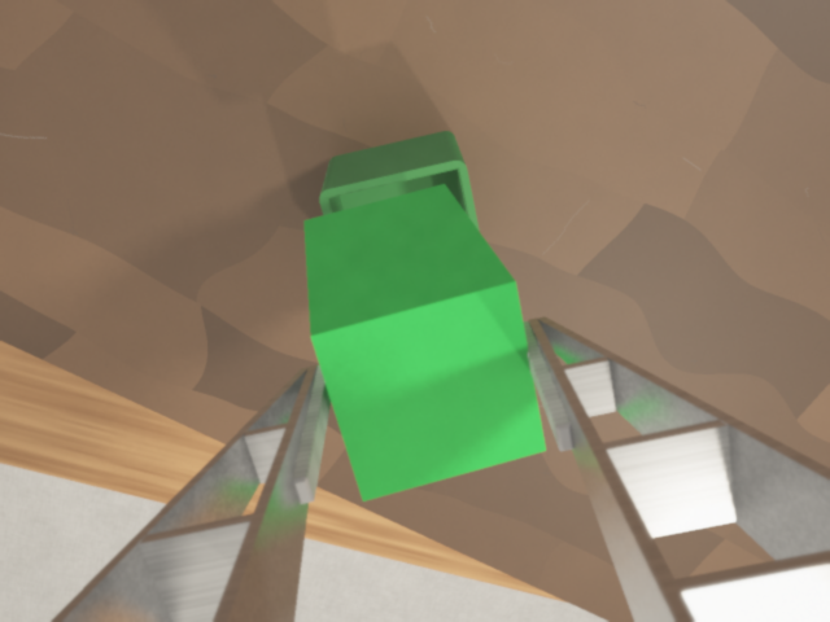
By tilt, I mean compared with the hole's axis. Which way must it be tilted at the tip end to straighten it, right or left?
right

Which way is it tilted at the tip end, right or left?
left

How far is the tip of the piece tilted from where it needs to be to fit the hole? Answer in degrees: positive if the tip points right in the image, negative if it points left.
-6.5°

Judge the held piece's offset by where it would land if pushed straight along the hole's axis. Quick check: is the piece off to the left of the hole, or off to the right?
It's off to the left.

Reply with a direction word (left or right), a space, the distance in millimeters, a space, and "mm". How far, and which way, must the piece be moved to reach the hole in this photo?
right 4.6 mm

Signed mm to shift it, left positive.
-4.6 mm

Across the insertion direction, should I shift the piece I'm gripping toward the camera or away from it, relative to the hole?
I should shift it away from the camera.

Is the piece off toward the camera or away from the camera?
toward the camera
